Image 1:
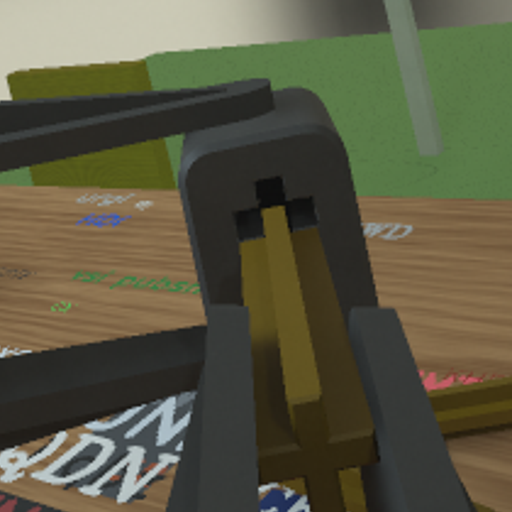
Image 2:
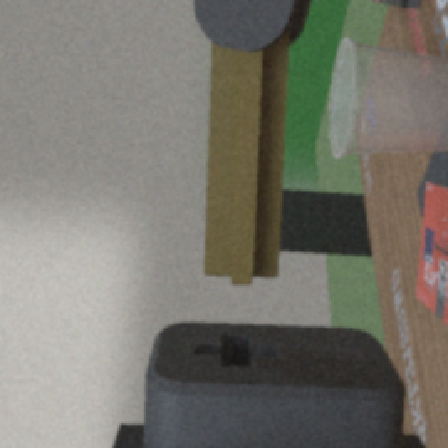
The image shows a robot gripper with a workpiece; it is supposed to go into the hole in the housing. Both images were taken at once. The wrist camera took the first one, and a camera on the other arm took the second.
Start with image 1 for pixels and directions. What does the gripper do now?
It's lined up and straight, so push it straight in.
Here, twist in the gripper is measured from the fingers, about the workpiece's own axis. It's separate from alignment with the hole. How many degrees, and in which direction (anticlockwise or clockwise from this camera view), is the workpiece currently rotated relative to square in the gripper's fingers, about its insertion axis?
12°, anticlockwise
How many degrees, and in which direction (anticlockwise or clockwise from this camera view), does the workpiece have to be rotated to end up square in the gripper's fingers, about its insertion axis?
12°, clockwise
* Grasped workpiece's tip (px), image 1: (280, 244)
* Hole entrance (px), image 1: (275, 218)
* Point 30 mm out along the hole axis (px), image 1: (287, 284)
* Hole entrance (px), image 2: (236, 349)
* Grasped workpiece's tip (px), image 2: (240, 274)
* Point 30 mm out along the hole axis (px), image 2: (243, 169)
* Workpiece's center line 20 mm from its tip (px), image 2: (245, 153)
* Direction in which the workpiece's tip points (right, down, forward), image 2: [-0.04, 0.99, 0.12]
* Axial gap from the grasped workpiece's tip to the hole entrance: 0.013 m
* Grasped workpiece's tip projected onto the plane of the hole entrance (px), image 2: (237, 349)
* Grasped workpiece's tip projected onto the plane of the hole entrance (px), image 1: (276, 219)
